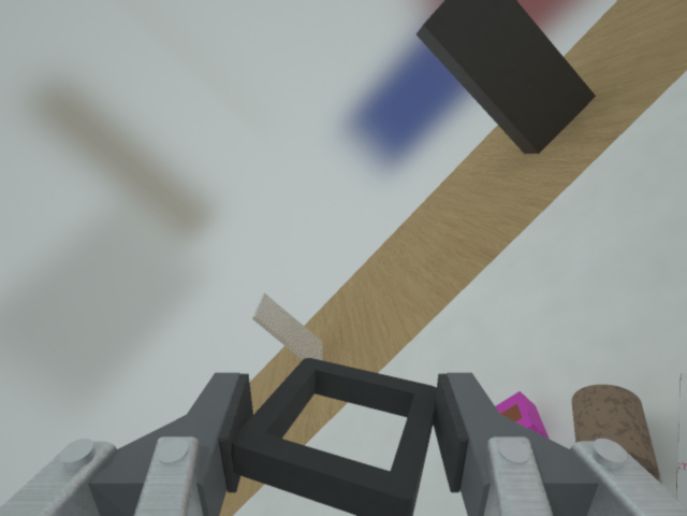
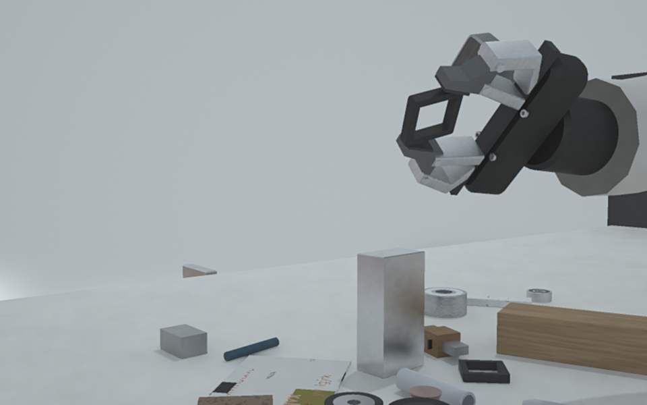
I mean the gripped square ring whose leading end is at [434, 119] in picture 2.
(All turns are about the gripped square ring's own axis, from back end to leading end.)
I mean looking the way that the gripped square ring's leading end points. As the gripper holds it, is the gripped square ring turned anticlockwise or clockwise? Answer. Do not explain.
clockwise
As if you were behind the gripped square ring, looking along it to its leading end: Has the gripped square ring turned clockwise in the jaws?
yes
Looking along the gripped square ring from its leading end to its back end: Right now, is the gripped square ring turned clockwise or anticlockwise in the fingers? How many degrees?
anticlockwise, 19°
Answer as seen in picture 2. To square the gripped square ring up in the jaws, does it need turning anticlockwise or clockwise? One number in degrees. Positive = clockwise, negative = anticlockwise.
19
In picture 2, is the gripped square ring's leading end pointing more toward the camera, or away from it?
toward
